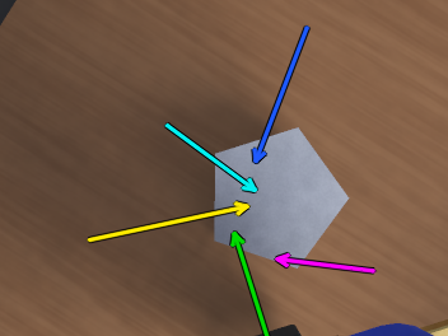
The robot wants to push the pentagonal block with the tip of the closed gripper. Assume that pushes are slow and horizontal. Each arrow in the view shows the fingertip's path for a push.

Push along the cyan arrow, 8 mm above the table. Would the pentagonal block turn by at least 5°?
No.
